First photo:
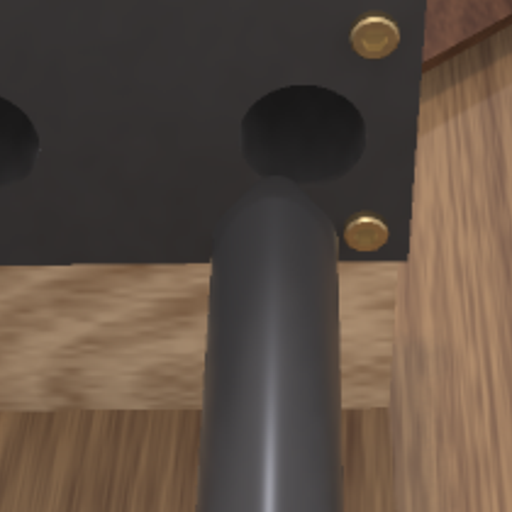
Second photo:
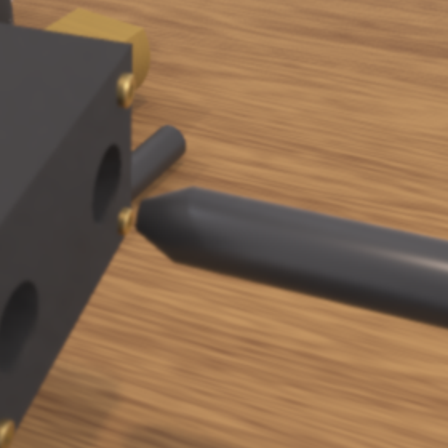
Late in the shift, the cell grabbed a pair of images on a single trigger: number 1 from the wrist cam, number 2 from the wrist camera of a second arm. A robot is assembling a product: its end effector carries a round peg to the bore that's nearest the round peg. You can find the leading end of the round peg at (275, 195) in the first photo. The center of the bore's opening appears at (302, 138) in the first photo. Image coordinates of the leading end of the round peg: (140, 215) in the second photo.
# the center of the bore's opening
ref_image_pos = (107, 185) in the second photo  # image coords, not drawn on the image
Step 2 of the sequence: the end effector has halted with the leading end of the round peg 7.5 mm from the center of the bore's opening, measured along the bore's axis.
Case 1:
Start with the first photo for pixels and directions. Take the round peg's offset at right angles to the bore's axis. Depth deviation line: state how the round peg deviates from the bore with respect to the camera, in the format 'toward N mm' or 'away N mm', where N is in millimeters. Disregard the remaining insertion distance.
away 2.4 mm

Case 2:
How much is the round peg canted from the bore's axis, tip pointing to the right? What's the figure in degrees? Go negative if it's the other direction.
1
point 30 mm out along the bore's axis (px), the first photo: (307, 316)
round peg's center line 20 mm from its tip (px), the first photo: (273, 317)
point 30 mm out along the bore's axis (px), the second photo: (270, 220)
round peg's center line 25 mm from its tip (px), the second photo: (278, 246)
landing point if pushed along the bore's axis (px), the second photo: (101, 206)
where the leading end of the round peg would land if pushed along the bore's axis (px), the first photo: (275, 155)
